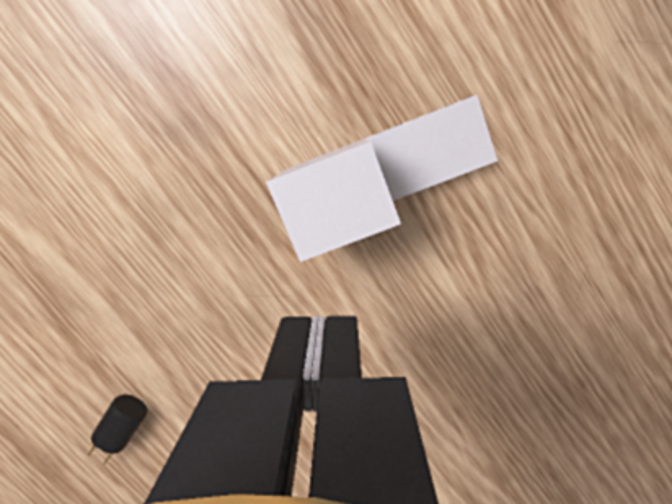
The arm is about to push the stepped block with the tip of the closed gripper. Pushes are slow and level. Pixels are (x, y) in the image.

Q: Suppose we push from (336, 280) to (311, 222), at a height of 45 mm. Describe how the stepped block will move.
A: It slides, and turns clockwise by about 15° (seen from above).

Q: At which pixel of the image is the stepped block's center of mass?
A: (354, 183)
